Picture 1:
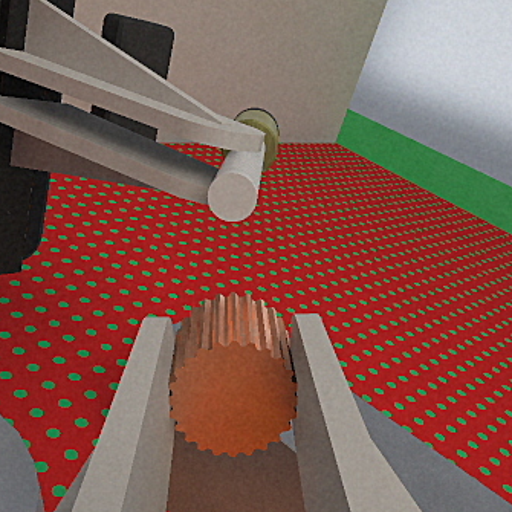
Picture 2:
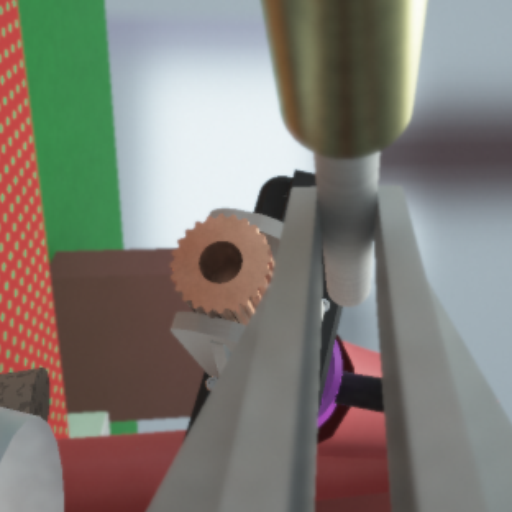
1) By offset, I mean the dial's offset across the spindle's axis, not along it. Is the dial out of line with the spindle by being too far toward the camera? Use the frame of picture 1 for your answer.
No
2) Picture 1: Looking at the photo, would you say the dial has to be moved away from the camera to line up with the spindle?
No
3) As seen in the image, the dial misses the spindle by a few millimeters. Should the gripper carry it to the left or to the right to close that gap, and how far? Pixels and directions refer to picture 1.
To the left, 6 mm
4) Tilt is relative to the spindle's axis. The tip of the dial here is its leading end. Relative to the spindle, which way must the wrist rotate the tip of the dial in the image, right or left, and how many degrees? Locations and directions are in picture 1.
Right, 5.0 degrees
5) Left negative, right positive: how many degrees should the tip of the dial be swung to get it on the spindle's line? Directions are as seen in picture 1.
5.0°
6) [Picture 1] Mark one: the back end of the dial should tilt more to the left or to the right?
left
